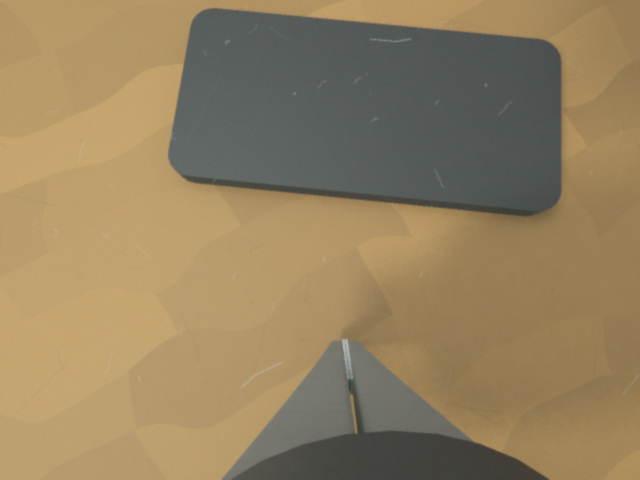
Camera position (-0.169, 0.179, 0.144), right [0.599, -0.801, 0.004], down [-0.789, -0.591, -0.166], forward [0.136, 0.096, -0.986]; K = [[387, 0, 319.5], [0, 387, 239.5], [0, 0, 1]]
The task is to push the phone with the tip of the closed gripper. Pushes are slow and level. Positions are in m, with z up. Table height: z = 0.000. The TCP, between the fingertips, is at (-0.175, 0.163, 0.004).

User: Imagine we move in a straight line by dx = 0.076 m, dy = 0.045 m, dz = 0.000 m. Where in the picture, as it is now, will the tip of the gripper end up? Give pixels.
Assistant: (366, 111)

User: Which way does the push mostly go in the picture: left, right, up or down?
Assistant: up

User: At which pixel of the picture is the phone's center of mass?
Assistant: (367, 110)

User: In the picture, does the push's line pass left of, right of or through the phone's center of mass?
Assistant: Through it

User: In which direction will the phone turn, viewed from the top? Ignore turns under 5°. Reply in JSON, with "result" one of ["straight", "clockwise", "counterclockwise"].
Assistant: {"result": "straight"}

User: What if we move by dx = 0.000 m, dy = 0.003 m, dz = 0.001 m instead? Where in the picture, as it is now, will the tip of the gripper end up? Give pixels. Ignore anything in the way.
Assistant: (338, 342)

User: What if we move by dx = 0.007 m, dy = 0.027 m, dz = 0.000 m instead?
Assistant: (296, 282)

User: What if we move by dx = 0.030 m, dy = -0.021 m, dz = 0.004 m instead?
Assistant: (445, 314)

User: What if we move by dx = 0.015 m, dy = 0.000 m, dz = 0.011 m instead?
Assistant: (374, 311)
